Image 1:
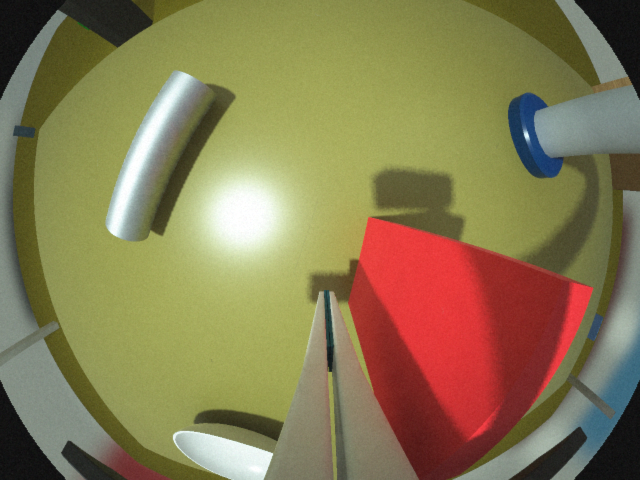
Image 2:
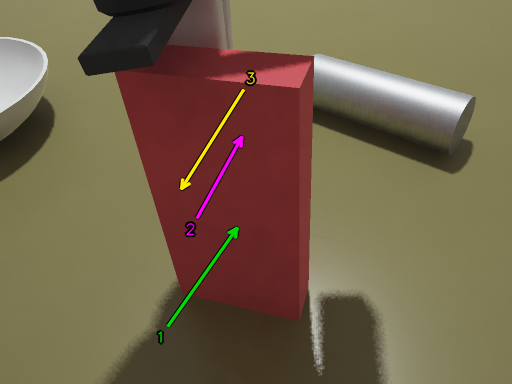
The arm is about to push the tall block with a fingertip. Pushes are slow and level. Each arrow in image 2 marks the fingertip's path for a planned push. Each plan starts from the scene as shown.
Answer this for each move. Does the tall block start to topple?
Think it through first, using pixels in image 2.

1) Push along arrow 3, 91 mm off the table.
Center of mass: (232, 202)
Path: (243, 90) to (181, 188)
The push is 91 mm up, and the edge of the base is 11 mm past the center of mass.
Tipping takes table friction over about 0.1, and most tables have more.
Answer: Yes

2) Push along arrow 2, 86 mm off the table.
Center of mass: (232, 202)
Path: (197, 217) to (241, 137)
The push is 86 mm up, and the edge of the base is 11 mm past the center of mass.
Tipping takes table friction over about 0.1, and most tables have more.
Answer: Yes
